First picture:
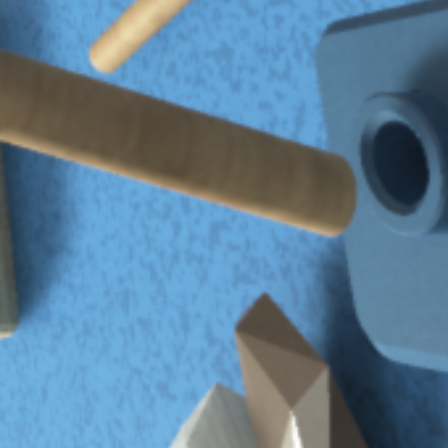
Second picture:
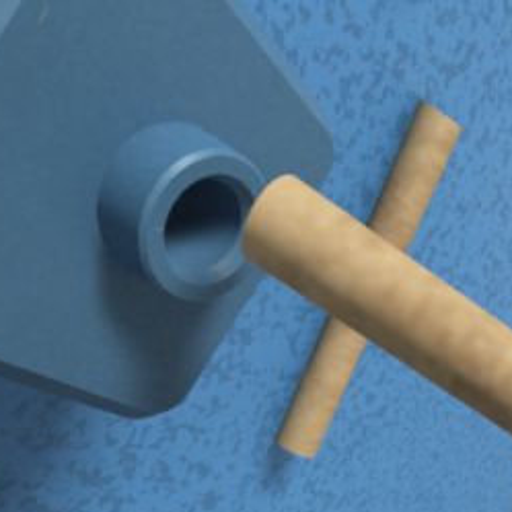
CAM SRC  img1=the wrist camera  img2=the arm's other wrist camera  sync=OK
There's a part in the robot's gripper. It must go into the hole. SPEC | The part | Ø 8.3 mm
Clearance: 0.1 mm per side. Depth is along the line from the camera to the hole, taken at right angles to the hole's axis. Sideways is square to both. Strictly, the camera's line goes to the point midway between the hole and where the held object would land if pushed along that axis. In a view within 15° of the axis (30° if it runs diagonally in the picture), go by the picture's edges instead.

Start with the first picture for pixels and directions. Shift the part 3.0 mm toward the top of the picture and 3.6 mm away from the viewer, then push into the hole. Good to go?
No. That move goes the wrong way. Swing the part's rear end 15° toward the bottom of the picture, pivoting on its tip. Move the part 3.0 mm toward the top of the picture and 3.6 mm toward the viewer. Then push it straight in.
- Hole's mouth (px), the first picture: (393, 162)
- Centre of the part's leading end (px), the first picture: (332, 194)
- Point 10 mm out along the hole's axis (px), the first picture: (318, 164)
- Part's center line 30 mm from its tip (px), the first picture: (90, 121)
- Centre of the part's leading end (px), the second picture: (271, 218)
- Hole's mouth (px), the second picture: (213, 231)
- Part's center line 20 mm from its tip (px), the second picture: (473, 356)
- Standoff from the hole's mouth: 6.1 mm
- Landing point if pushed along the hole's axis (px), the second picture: (213, 181)
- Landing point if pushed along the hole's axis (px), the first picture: (376, 192)
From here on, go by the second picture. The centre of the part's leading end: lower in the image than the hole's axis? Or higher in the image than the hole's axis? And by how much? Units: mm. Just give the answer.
Higher, 3.8 mm
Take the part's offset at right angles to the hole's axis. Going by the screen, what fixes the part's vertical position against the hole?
Bring it lower
